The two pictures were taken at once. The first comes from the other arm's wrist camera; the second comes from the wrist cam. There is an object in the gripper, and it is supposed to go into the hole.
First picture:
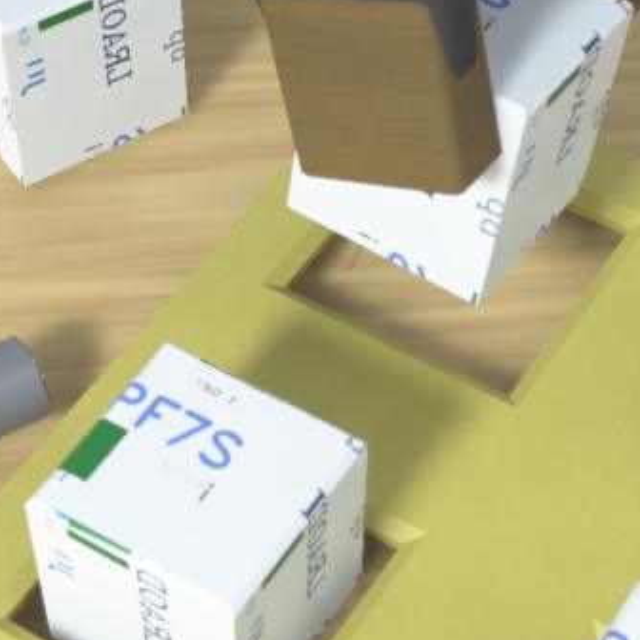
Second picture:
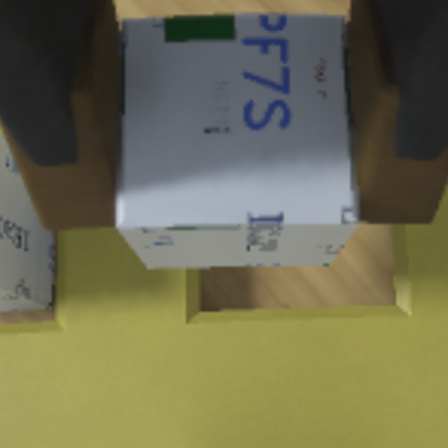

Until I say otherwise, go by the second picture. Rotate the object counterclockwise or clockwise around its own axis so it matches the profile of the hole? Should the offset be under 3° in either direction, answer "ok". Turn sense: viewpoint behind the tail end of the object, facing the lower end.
ok
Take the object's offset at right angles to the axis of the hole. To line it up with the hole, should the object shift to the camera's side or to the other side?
the camera's side
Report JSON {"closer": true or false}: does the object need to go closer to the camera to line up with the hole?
{"closer": true}
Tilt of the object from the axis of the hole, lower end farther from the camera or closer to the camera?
Farther
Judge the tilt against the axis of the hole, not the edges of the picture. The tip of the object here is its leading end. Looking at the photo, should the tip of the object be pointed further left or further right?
It should be pointed further right.
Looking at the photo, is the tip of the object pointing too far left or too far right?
It's pointing too far left.
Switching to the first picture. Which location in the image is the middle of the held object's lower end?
[435, 202]
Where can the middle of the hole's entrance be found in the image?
[459, 250]
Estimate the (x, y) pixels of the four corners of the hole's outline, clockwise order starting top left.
[414, 125], [631, 221], [509, 389], [284, 279]
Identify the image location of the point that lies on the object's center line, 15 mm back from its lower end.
[458, 99]
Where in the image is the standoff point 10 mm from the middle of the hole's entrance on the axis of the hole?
[465, 193]
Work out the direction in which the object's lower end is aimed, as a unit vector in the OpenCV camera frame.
[-0.11, 0.65, 0.76]
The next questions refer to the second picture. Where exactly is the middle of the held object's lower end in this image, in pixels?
[237, 182]
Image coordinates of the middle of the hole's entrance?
[293, 210]
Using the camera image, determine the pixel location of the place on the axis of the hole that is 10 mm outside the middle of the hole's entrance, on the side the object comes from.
[288, 191]
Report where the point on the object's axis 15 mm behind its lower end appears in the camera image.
[236, 147]
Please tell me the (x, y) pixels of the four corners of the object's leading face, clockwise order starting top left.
[154, 109], [316, 107], [322, 261], [154, 264]
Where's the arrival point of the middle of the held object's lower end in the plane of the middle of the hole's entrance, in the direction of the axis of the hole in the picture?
[249, 210]
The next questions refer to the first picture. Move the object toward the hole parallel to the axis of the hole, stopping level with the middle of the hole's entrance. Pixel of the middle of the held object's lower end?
[428, 285]
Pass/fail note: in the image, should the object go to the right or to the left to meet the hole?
To the right
